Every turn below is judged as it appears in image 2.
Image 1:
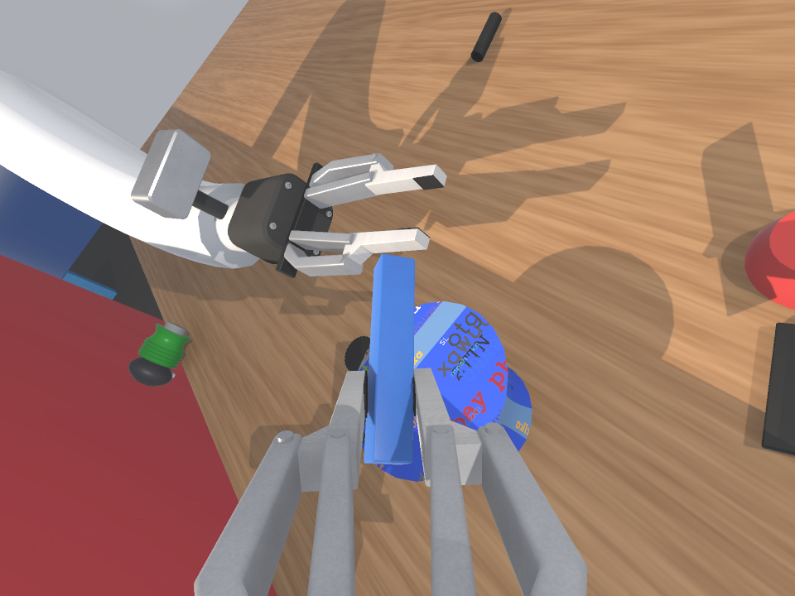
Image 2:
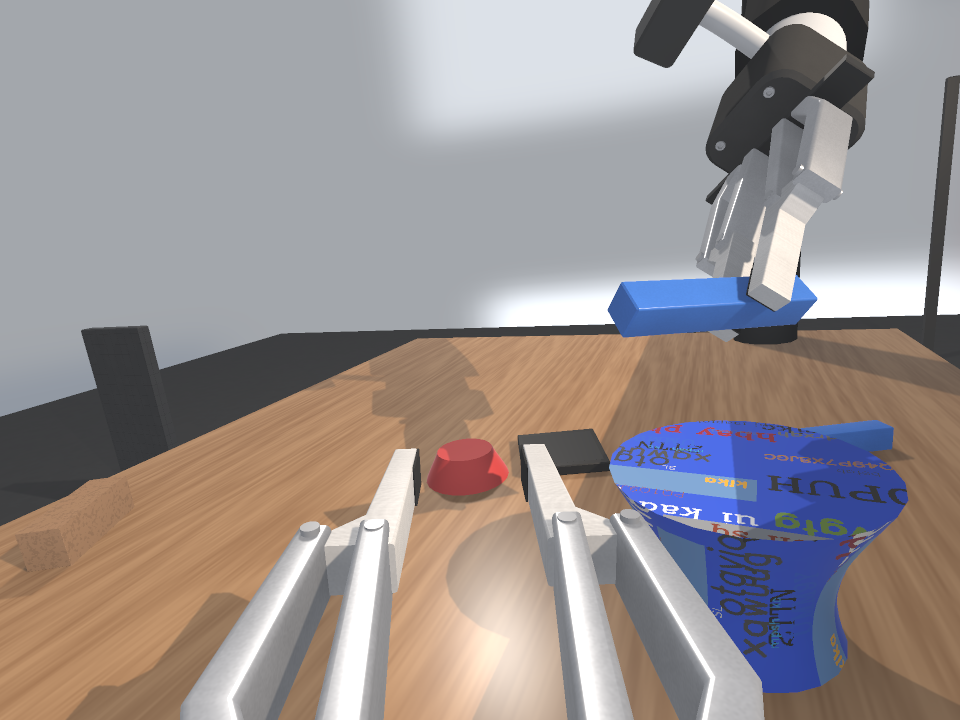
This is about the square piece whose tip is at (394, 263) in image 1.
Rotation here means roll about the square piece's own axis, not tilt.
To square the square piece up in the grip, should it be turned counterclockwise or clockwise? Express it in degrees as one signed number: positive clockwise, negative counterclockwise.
16

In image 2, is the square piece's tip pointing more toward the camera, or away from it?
toward

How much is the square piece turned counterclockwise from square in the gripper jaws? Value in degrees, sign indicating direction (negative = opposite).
16
